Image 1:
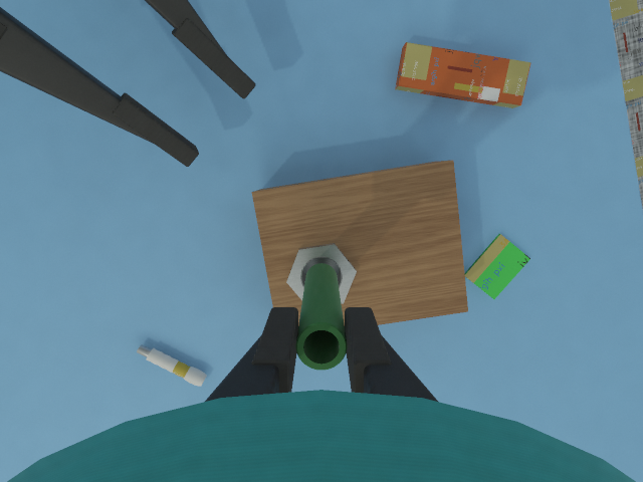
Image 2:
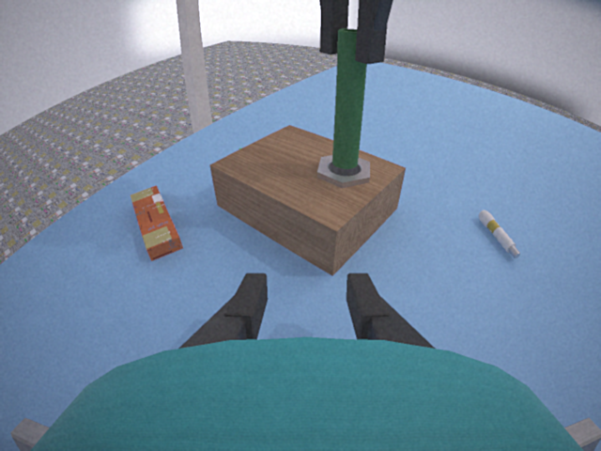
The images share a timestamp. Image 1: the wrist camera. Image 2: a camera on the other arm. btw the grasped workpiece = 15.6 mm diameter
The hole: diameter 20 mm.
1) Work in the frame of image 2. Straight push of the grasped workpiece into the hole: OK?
Yes. It's lined up and straight, so guide it straight in.

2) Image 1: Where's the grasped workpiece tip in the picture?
(321, 278)

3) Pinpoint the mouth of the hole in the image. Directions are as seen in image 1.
(321, 277)

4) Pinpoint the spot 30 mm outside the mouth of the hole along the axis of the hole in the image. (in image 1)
(321, 295)

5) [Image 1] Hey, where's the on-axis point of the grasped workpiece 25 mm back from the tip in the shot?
(321, 293)

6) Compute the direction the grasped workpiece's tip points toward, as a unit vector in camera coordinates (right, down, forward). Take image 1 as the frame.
[0.00, -0.17, 0.98]

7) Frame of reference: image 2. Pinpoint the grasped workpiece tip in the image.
(345, 162)

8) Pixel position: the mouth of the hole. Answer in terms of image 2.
(344, 166)

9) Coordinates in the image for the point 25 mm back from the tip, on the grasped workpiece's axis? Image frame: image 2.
(347, 124)

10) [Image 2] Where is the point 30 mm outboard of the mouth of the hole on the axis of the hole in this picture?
(348, 121)

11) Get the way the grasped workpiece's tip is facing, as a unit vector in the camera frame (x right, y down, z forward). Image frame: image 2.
[-0.01, 0.76, 0.64]

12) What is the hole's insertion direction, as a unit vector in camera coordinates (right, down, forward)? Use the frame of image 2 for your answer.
[-0.01, 0.76, 0.64]

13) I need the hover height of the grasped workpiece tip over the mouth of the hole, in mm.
3.1

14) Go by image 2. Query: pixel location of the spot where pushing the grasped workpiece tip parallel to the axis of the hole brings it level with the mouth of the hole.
(344, 166)

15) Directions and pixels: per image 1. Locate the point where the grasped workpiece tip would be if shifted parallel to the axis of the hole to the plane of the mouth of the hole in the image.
(321, 277)

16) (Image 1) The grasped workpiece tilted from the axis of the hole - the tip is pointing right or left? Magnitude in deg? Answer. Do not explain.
0°
